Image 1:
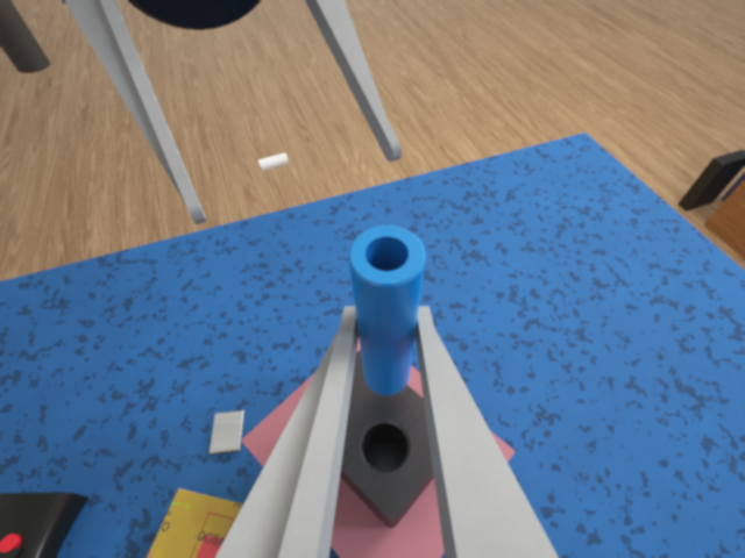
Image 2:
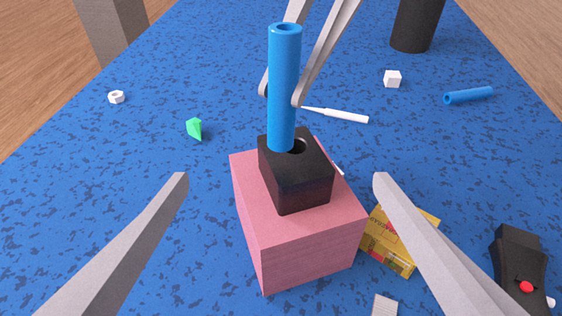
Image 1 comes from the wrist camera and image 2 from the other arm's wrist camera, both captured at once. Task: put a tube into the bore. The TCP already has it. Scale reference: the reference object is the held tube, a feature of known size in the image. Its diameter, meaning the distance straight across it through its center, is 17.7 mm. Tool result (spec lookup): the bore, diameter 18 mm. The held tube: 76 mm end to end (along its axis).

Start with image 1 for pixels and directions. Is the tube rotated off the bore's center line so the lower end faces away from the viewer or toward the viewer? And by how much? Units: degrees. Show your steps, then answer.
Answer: If it were straight, the tube would be seen about 24° from end-on
It's seen about 21° from end-on
Its top leans 24 - 21 = 3° toward the viewer, so its lower end points away from the viewer
Final answer: away, 3 degrees
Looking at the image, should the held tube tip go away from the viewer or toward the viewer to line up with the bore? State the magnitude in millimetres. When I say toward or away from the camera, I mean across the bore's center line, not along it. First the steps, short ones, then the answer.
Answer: Image 1: lower end at (386, 373), bore at (384, 445)
Image 2: lower end at (280, 143), bore at (294, 145)
Let g be the gap along the axis, d the offset away from image 1's camera, and s the offset to the right in image 1
s ≈ 0.6 mm
In image 1 it looks 26.0 mm out along the axis: 0.25 g + 0.97 d - 0.01 s = 26.0
In image 2 it looks 0.4 mm out along the axis: 0.75 g - 0.61 d + 0.27 s = 0.4
Solving: g = 18.3 mm, d = 22.1 mm
Final answer: toward, 22.1 mm
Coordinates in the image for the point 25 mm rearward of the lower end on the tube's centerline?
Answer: (386, 346)
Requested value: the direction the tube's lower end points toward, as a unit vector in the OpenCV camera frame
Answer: [0.00, 0.54, 0.84]
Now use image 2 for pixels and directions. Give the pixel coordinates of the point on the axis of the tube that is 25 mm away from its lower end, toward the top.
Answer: (281, 112)
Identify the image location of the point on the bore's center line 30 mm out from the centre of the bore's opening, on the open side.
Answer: (296, 112)
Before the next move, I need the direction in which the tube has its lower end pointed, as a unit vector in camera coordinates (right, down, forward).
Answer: [-0.04, 0.75, 0.66]
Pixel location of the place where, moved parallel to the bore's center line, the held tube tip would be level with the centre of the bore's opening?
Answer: (280, 163)
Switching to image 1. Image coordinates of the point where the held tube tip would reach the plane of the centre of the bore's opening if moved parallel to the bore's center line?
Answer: (386, 391)
